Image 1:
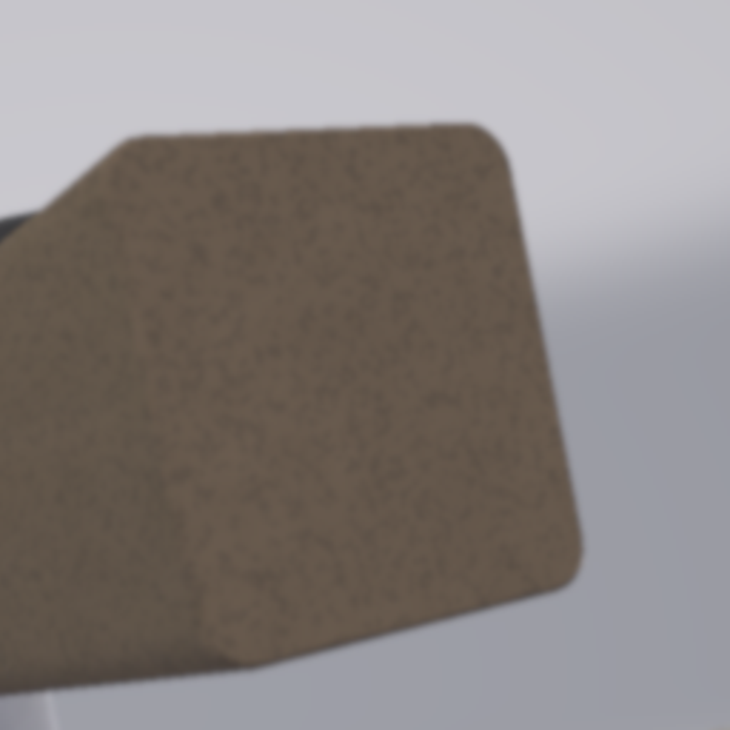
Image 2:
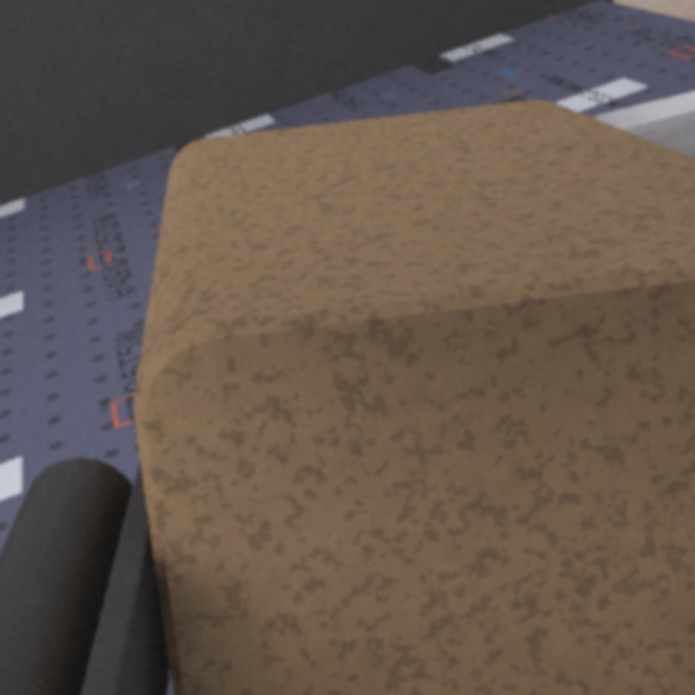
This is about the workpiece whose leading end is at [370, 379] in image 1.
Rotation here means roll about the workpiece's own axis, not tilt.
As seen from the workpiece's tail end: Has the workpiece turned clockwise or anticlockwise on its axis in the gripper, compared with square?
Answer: anticlockwise

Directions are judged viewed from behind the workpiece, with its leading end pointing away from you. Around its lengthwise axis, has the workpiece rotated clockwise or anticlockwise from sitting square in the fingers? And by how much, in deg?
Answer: anticlockwise, 6°

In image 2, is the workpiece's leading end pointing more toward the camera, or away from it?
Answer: away
